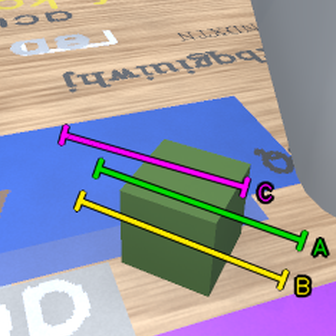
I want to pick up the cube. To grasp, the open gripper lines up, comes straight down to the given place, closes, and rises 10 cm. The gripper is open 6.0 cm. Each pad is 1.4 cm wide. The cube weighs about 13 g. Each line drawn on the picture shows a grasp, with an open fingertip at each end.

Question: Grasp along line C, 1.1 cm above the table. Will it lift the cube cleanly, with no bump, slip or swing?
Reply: No
